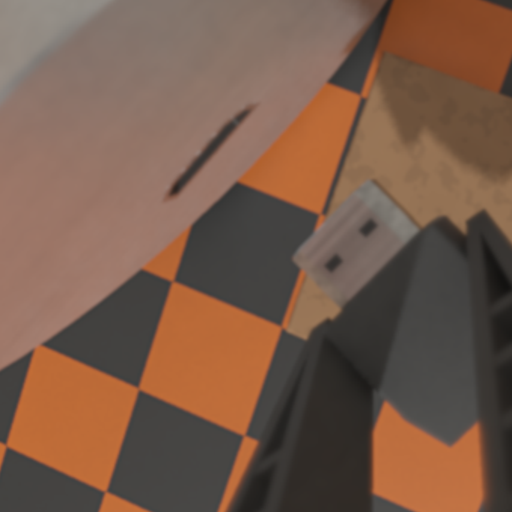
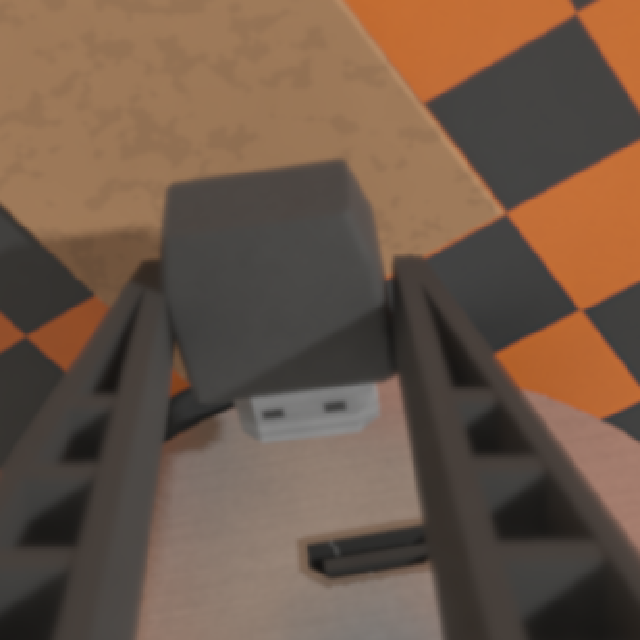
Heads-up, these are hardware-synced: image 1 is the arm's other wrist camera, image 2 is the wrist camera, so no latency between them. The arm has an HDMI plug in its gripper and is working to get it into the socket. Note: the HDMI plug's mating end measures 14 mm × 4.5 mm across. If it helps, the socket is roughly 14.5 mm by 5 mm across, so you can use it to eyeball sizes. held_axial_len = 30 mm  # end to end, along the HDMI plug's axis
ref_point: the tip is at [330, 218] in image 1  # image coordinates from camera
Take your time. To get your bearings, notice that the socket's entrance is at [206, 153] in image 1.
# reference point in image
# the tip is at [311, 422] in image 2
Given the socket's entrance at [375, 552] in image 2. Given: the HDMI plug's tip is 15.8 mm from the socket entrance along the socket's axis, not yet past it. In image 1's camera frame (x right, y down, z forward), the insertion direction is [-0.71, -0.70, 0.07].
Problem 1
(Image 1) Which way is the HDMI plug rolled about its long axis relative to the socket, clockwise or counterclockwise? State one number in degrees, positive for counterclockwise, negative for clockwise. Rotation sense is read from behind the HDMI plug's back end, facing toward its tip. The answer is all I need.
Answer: -3

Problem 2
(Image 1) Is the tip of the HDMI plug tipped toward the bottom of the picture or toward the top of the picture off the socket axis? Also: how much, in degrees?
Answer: Up, 1°

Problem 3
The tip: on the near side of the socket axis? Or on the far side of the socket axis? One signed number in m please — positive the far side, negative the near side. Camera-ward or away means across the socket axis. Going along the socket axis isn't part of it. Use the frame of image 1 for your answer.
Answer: 0.0035

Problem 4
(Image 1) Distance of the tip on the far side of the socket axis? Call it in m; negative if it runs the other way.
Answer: 0.0035

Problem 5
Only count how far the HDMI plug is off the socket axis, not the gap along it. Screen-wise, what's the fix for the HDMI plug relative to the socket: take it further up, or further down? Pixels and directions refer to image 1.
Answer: Take it further down on the screen.

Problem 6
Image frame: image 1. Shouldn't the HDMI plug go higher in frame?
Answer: No
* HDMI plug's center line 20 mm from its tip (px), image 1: [445, 335]
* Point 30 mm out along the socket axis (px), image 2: [325, 350]
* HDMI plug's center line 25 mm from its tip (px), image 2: [264, 236]
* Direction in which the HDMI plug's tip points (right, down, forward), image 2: [0.19, 0.79, 0.58]
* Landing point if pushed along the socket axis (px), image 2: [337, 520]
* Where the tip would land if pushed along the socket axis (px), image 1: [240, 129]
